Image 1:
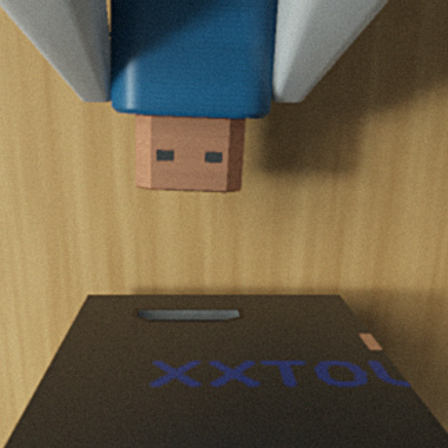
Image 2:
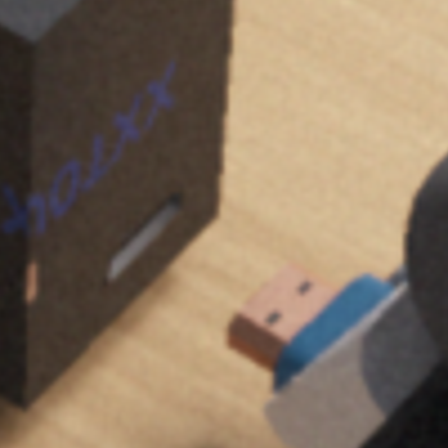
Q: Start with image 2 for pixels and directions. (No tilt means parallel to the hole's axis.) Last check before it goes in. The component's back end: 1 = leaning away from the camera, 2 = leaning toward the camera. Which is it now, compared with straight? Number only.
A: 2
